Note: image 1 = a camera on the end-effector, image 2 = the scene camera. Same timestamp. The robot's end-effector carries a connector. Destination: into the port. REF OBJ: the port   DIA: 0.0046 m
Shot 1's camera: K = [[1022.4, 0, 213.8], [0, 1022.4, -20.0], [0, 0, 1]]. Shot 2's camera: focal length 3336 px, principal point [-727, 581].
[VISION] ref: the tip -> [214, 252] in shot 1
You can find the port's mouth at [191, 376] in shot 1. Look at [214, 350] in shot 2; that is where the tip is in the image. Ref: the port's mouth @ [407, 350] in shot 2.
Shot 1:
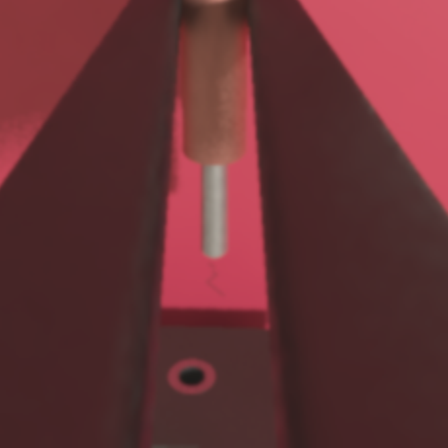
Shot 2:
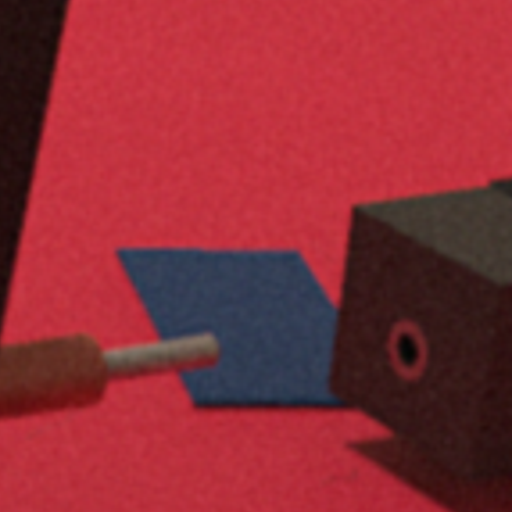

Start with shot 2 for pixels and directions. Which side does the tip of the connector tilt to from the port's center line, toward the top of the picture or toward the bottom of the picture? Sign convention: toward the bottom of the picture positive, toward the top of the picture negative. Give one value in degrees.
0
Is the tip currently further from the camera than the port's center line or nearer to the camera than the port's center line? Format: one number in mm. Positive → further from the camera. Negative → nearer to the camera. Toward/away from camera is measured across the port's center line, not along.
2.3
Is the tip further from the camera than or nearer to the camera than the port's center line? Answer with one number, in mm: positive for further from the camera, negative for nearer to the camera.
2.3
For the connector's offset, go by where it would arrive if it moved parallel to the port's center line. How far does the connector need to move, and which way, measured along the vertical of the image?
3.7 mm toward the bottom
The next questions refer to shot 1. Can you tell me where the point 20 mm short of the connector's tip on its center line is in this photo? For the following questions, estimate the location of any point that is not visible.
[214, 136]
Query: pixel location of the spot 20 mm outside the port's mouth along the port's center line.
[190, 275]
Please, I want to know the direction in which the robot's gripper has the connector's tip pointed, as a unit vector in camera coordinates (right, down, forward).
[0.00, 0.93, 0.37]
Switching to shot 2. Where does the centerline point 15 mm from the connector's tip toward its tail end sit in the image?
[109, 366]
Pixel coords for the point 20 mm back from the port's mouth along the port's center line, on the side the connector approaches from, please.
[271, 371]
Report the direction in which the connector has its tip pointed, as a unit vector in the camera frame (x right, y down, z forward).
[0.95, -0.15, 0.28]
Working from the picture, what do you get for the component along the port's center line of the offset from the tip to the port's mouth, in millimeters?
26.1 mm
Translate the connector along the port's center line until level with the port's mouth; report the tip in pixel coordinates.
[392, 322]
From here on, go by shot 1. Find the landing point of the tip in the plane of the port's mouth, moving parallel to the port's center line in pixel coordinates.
[214, 387]
